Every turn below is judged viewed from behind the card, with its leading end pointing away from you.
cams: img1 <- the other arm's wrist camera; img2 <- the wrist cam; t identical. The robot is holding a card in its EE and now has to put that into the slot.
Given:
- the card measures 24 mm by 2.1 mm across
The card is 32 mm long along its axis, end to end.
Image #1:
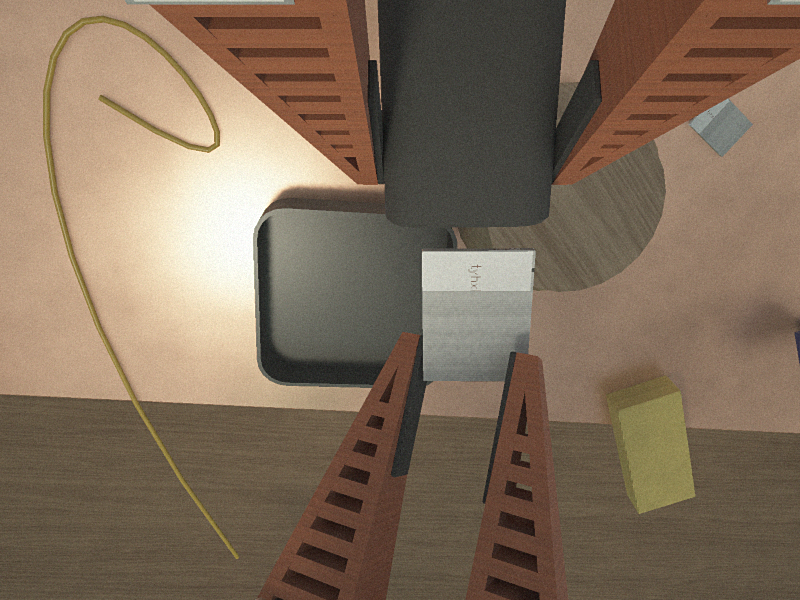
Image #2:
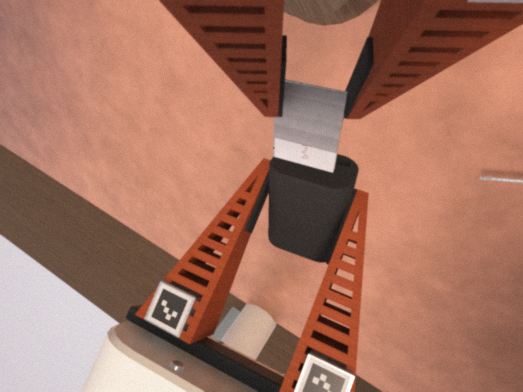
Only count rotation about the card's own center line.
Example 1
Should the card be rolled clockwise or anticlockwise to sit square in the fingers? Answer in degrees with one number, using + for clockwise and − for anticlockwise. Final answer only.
-21
